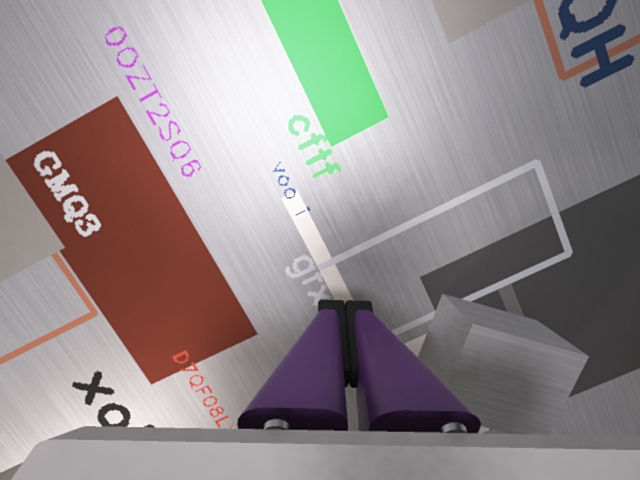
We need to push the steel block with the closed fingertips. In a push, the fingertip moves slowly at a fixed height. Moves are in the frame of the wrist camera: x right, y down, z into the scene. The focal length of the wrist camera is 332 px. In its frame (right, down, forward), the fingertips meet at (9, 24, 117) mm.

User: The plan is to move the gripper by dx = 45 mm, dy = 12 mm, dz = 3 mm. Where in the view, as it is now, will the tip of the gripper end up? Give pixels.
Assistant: (469, 341)

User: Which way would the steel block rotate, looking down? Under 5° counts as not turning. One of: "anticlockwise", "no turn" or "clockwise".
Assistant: clockwise

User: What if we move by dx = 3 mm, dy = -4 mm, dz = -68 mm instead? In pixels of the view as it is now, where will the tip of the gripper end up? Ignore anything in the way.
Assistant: (399, 375)
